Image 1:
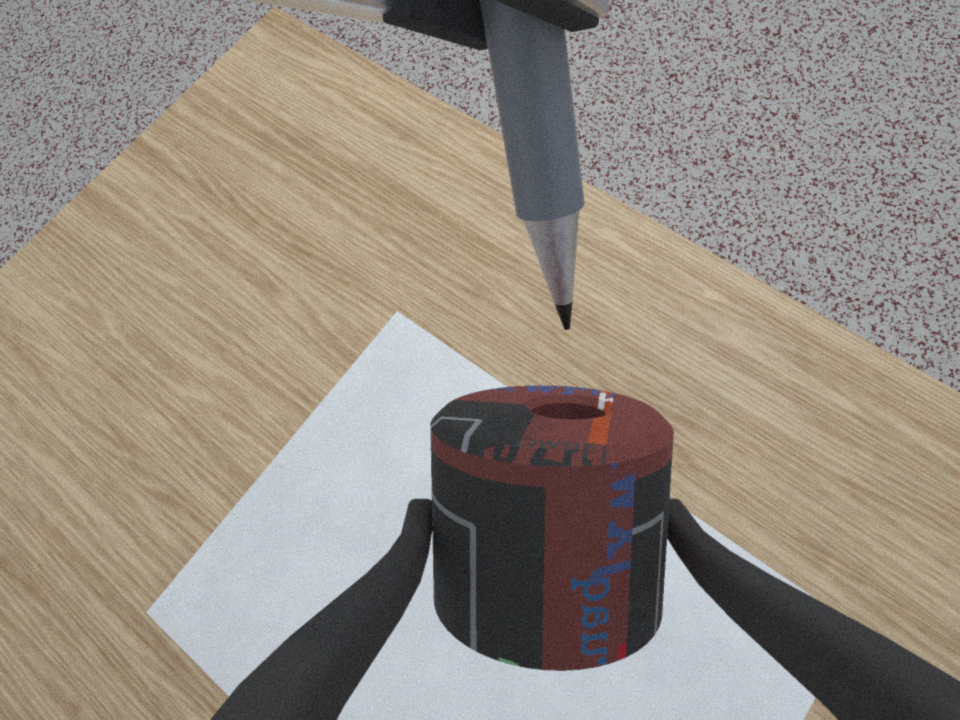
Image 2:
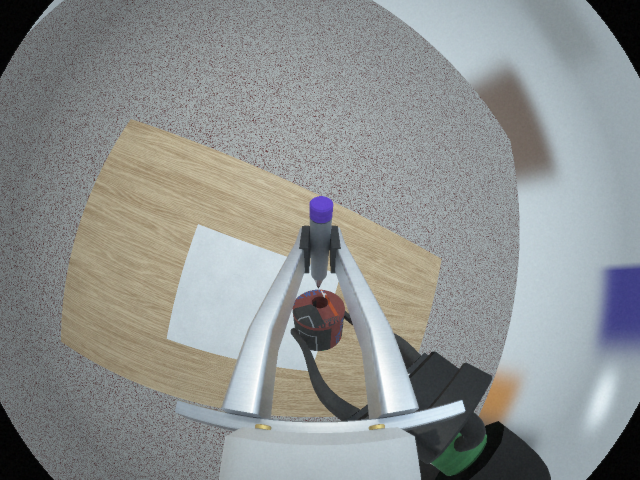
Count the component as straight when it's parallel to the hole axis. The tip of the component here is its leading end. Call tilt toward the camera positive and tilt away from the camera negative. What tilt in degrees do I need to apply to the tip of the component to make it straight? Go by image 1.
+19°

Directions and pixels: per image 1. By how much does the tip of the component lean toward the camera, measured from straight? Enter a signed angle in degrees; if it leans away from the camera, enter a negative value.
-19°

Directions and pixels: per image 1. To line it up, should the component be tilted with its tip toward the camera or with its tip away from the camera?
Tilt it 19° with its tip toward the camera.

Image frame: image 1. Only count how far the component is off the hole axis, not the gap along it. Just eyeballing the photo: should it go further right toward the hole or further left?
It should go further right.

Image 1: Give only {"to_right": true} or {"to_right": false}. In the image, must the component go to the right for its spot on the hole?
{"to_right": true}

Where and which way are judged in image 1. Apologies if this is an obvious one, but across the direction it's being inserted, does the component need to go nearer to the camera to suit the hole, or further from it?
nearer

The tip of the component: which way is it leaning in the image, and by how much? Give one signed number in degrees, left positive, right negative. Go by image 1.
-8°

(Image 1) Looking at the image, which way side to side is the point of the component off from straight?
Right
